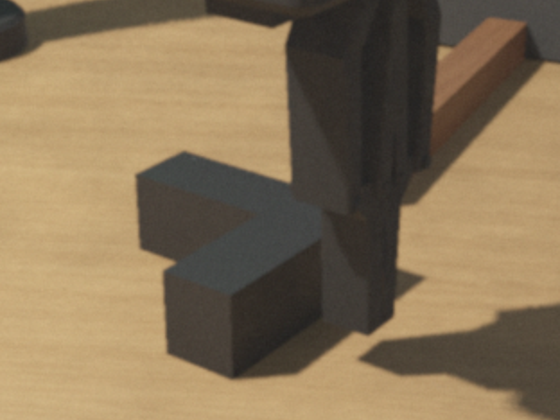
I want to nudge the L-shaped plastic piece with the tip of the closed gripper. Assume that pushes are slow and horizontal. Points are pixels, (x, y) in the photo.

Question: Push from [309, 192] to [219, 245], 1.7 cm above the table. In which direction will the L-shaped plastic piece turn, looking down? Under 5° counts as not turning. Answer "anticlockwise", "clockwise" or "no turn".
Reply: anticlockwise
